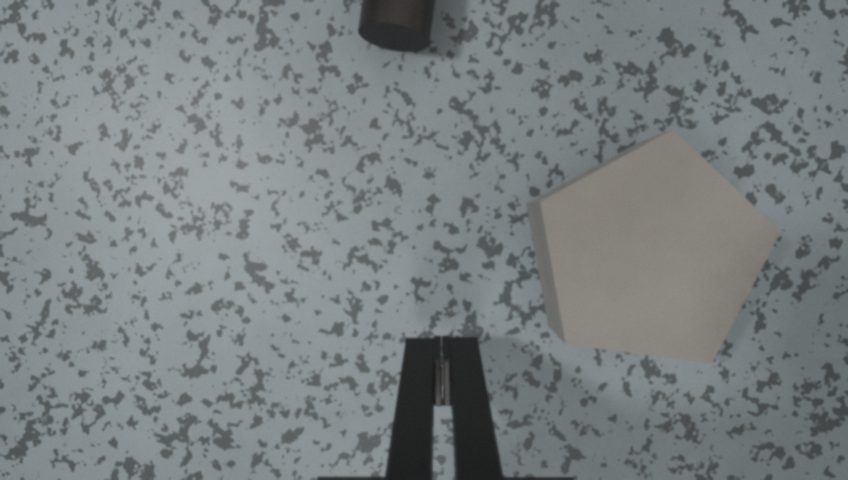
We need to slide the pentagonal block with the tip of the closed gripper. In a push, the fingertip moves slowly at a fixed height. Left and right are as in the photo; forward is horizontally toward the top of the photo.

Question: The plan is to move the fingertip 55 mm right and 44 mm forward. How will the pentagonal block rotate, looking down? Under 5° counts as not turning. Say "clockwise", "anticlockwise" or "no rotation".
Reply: clockwise

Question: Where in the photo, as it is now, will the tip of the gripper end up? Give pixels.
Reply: [637, 202]

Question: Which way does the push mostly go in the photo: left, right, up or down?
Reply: right

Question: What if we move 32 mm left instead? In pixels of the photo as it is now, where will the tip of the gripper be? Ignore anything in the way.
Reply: [334, 355]

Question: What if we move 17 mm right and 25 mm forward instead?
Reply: [503, 270]
